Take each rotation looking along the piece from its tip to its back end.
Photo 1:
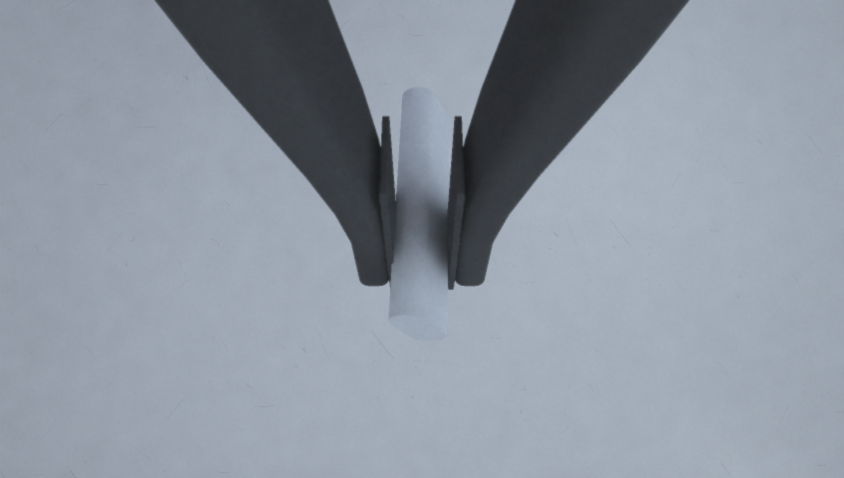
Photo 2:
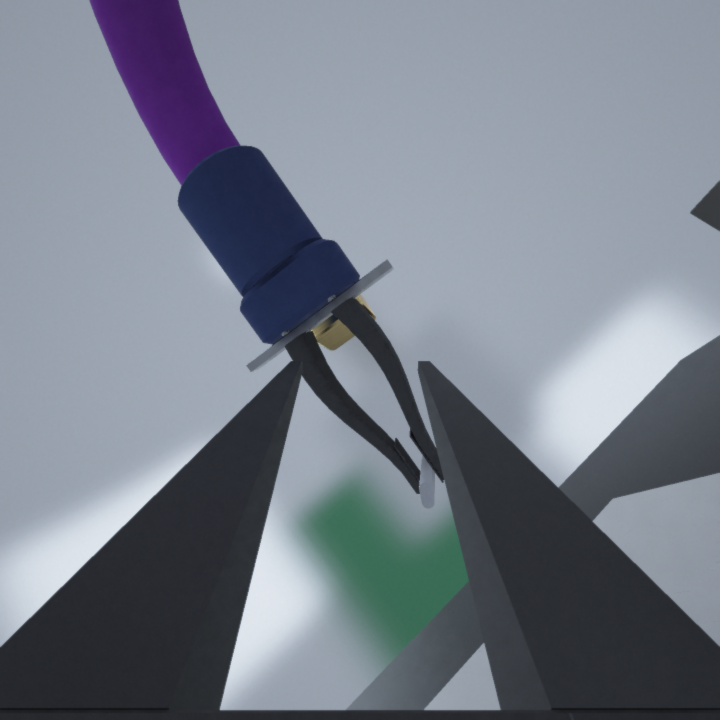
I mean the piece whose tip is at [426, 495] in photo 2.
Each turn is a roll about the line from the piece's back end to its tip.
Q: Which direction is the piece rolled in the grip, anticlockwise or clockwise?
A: Clockwise
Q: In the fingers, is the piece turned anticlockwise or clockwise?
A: Clockwise
